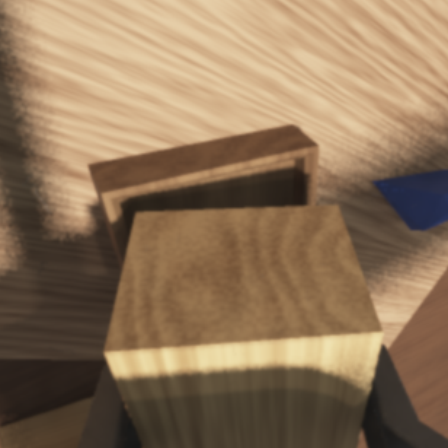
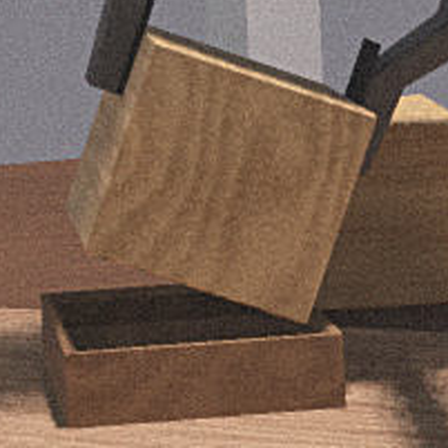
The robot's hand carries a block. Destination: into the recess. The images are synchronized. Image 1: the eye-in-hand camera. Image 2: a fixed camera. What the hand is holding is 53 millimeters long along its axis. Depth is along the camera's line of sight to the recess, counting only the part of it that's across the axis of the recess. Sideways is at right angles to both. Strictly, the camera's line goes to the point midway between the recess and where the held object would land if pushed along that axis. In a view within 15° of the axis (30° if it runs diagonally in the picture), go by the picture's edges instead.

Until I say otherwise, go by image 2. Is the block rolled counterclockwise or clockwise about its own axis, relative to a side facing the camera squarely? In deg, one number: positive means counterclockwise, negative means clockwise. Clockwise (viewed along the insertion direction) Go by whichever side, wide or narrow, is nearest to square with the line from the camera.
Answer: 11.9

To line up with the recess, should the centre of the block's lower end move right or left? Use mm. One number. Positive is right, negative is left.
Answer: 0.2

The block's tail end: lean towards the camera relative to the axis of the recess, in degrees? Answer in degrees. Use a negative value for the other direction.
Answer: -1.9

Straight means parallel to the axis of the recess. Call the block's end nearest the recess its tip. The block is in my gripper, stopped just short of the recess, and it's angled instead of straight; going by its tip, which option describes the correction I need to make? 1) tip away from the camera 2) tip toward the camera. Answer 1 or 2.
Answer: 1

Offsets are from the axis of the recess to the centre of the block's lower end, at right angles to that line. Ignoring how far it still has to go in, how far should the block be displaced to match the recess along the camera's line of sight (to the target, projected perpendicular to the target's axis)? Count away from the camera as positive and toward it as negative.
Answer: -1.8 mm

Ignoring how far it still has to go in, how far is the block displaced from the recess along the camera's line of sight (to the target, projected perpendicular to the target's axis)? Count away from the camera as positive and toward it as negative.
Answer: +1.8 mm
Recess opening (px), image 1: [229, 259]
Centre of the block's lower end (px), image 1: [245, 284]
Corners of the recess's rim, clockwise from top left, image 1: [120, 203], [308, 159], [302, 296], [161, 346]
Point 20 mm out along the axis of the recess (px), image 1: [255, 295]
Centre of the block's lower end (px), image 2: [179, 262]
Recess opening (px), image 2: [182, 312]
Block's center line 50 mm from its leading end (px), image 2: [243, 74]
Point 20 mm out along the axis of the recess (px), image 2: [178, 233]
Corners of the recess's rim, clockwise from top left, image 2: [56, 295], [273, 279], [322, 331], [79, 349]
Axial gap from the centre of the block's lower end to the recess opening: 12.2 mm
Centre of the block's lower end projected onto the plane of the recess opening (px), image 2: [181, 310]
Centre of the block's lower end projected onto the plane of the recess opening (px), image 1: [230, 263]
